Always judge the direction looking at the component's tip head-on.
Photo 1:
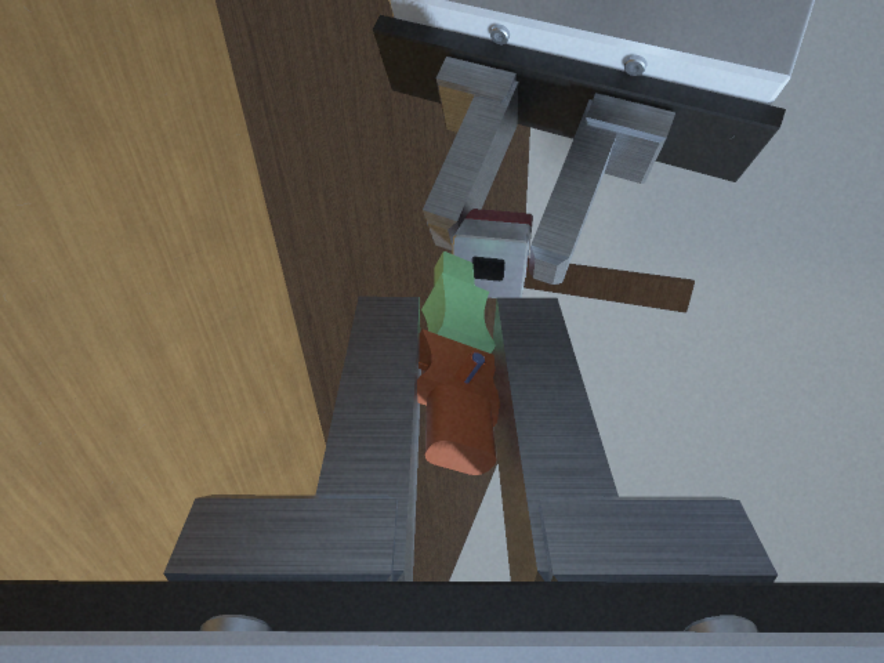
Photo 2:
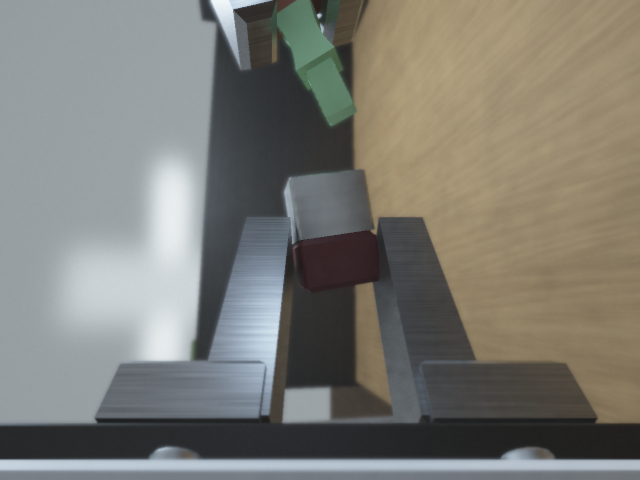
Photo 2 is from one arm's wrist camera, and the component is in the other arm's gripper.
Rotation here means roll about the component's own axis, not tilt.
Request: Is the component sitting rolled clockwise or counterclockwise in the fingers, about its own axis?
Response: counterclockwise

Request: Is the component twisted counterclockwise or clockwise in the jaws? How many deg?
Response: counterclockwise, 25°
